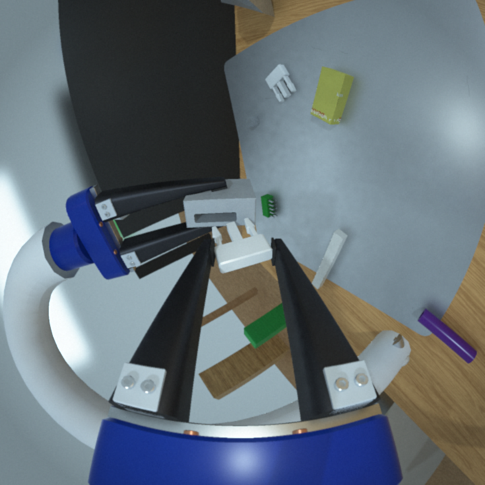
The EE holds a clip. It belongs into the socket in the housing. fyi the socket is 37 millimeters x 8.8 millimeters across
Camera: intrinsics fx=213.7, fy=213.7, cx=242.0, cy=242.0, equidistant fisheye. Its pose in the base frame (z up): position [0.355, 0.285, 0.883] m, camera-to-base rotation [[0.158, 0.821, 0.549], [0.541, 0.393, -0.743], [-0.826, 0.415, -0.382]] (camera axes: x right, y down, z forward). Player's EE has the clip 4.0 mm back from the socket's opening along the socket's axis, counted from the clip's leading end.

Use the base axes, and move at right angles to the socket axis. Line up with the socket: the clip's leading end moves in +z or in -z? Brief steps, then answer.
Move right ≈ -13.6 mm, along [0.22, 0.48, -0.85]
Move away from the camera ≈ -5.8 mm, along [0.98, -0.11, 0.19]
z: -13.6 × -0.85 + -5.8 × 0.19 = 10.5 mm
So: +z
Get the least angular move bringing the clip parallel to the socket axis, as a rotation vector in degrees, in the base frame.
[12, -4, 7]
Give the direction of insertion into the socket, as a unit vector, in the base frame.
[0.00, -0.87, -0.49]
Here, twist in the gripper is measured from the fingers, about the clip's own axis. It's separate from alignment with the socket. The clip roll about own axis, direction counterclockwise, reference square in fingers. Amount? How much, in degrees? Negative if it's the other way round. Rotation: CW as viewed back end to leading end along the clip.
6
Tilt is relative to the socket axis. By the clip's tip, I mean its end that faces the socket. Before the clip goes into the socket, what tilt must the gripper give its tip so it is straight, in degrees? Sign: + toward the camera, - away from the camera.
-5°
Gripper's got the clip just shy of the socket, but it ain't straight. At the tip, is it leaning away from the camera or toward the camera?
Toward
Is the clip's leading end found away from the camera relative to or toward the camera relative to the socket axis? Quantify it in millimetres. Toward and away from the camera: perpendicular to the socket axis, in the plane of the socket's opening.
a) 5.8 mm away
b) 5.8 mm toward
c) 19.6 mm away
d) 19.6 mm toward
a
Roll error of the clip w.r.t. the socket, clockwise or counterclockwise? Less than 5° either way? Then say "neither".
counterclockwise
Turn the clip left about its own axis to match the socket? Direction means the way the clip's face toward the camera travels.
no
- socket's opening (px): [215, 217]
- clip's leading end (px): [230, 226]
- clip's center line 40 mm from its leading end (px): [244, 256]
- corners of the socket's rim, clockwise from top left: [193, 214], [236, 212], [236, 221], [194, 223]
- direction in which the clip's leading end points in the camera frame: [-0.29, -0.61, 0.74]
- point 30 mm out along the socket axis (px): [213, 235]
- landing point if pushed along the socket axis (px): [230, 223]
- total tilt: 14°
